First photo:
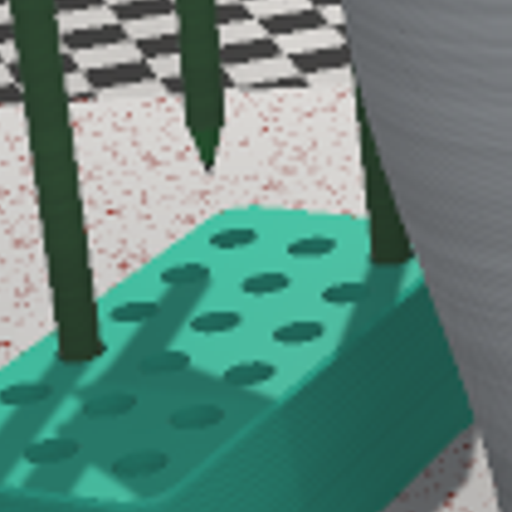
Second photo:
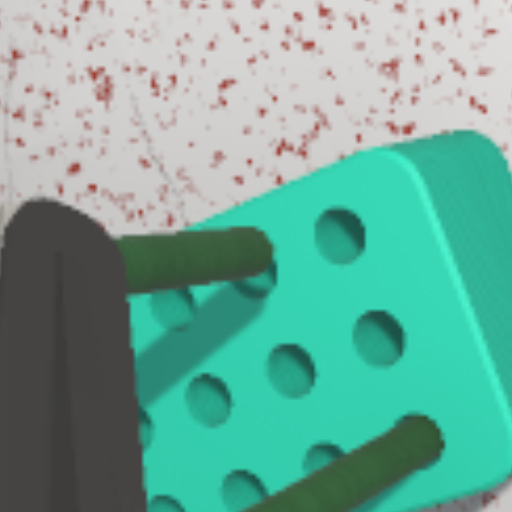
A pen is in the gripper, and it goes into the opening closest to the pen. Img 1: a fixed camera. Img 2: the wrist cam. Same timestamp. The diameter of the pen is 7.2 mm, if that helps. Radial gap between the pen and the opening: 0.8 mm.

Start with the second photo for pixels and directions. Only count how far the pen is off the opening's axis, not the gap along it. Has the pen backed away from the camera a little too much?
Yes
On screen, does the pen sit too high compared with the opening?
Yes
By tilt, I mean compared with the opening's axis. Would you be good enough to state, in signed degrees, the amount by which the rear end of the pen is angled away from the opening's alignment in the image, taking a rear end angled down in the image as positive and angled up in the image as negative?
-4°
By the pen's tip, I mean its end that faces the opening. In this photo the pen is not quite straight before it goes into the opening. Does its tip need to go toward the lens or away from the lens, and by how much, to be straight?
Toward the lens, 8°
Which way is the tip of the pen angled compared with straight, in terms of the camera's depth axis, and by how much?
Away from the camera, 8°
